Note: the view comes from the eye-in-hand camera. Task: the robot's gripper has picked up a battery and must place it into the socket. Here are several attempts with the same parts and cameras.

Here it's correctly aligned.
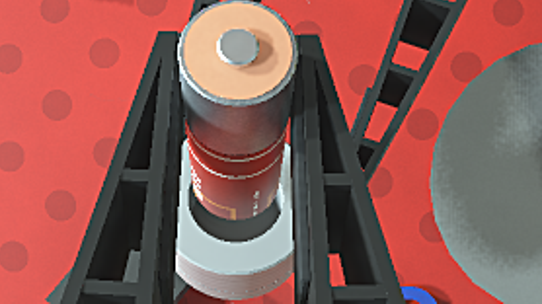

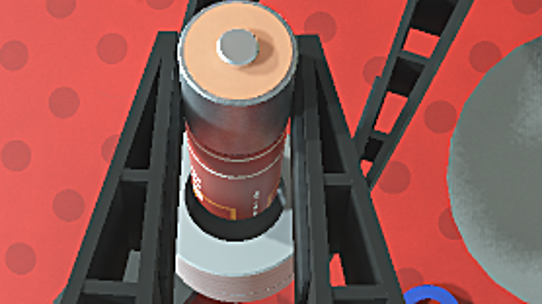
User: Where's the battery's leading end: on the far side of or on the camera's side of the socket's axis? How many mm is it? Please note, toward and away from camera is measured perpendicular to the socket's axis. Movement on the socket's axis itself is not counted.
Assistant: far side, 2.4 mm
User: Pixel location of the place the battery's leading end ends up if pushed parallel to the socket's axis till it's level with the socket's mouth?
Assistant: (235, 180)
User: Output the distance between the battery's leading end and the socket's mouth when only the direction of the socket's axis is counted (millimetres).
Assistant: 0.3 mm

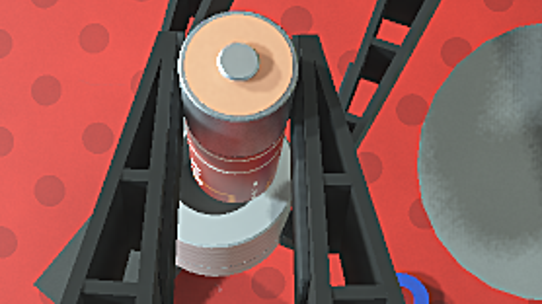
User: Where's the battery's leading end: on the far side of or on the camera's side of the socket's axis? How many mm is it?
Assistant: camera's side, 0.9 mm
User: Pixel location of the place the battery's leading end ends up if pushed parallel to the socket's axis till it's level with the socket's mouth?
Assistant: (234, 174)
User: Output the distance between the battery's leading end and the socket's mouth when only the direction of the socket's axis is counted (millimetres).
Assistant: 6.7 mm
